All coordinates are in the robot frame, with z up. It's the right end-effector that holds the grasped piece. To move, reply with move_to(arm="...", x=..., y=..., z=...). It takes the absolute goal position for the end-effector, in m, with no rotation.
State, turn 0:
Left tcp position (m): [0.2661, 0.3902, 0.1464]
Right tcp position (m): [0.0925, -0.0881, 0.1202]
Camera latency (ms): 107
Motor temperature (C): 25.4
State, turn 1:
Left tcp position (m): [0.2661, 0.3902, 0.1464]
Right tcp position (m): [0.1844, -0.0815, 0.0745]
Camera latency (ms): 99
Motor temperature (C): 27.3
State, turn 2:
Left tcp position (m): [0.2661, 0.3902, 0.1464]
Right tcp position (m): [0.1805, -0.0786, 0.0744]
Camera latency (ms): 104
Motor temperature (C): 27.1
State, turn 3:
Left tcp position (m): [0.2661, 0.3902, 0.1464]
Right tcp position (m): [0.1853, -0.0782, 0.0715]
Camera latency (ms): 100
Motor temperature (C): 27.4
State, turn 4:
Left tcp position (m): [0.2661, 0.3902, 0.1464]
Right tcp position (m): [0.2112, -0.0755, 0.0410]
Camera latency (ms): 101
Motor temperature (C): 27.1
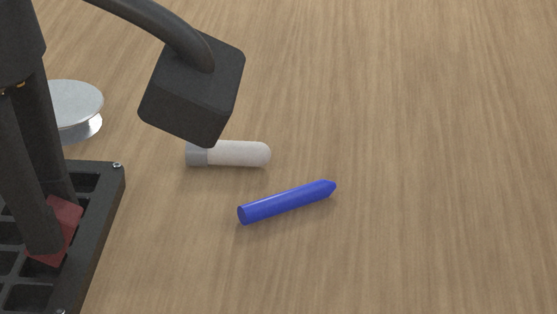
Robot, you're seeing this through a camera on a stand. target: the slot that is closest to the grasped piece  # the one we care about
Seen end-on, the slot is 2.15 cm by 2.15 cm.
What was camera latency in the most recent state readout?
101 ms

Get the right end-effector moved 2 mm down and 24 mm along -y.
move_to(arm="right", x=0.2112, y=-0.0995, z=0.0390)

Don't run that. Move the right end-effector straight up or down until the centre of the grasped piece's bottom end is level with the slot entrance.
move_to(arm="right", x=0.2112, y=-0.0755, z=0.0353)
